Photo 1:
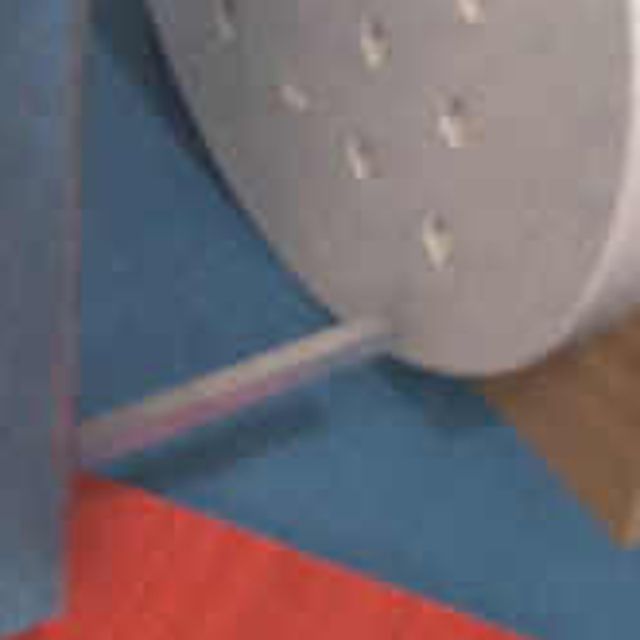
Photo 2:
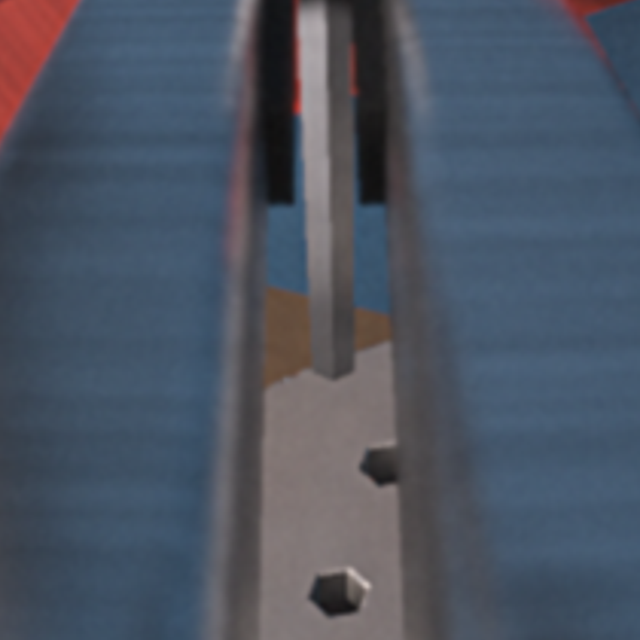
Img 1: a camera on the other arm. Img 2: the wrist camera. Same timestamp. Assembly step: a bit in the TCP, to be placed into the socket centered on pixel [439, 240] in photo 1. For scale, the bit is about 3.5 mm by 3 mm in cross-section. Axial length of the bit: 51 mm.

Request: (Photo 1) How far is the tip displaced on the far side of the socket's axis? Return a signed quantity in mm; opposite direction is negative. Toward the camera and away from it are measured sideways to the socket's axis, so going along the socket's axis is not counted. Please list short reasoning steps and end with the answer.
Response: Photo 1: tip at [391, 327], socket at [439, 240]
Photo 2: tip at [333, 364], socket at [388, 463]
Let g be the gap along the axis, d the offset away from photo 1's camera, and s the offset downward in photo 1
s ≈ 5.1 mm
In photo 1 it looks 5.7 mm out along the axis: 0.88 g + 0.48 d - 0.01 s = 5.7
In photo 2 it looks -4.2 mm across the axis (right is positive): 0.83 d - 0.55 s = -4.2
Solving: g = 7.5 mm, d = -1.7 mm
Answer: -1.7

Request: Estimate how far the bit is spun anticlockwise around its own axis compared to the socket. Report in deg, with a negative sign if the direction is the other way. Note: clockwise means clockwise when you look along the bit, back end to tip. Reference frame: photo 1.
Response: 19
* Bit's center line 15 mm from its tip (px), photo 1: [221, 392]
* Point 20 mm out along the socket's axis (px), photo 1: [218, 319]
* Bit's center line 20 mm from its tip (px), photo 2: [328, 163]
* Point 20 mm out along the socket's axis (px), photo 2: [394, 284]
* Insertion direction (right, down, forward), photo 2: [0.00, 0.78, 0.63]
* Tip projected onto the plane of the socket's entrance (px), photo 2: [333, 426]
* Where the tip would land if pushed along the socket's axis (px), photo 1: [471, 297]
